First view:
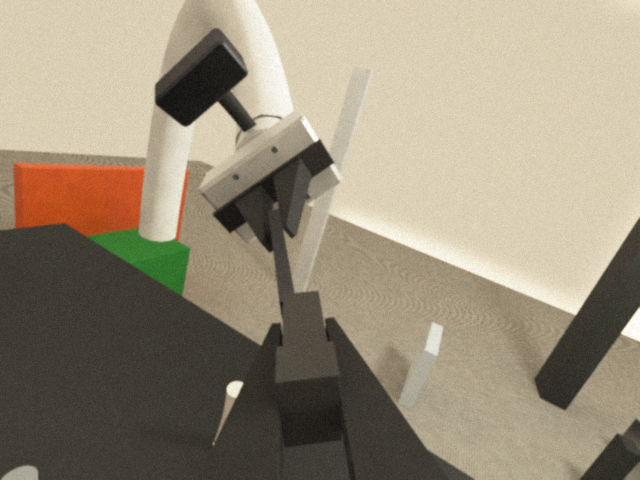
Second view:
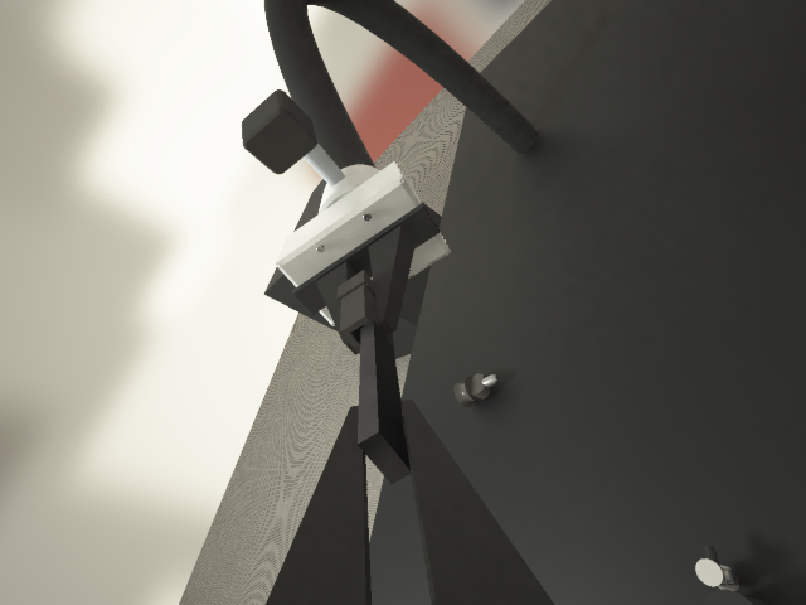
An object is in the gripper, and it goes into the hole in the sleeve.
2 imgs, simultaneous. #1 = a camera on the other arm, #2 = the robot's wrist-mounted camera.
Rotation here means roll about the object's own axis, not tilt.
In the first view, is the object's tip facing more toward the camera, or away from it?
toward
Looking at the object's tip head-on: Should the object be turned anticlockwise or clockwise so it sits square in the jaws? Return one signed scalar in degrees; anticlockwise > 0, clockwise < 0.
28.4
